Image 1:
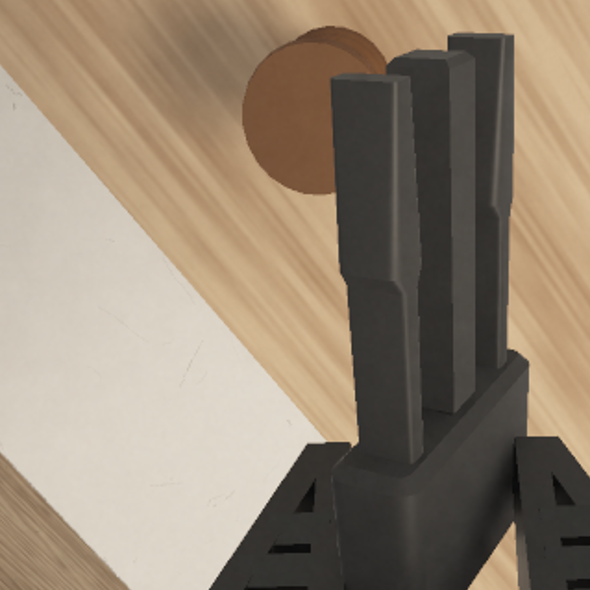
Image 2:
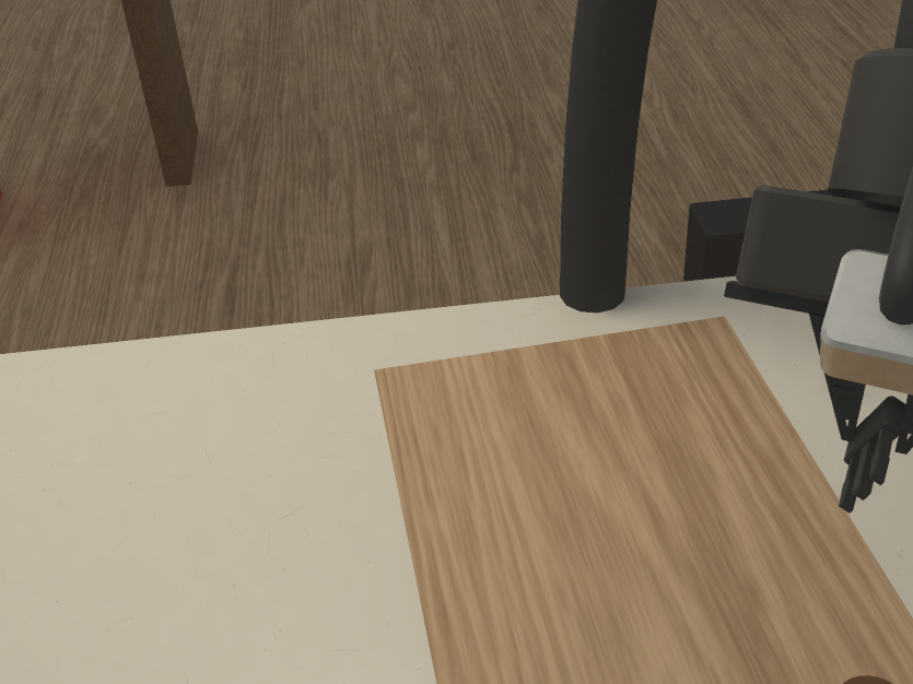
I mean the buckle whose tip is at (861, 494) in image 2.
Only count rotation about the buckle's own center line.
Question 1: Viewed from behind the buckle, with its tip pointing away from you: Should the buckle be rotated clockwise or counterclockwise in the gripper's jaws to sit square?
clockwise
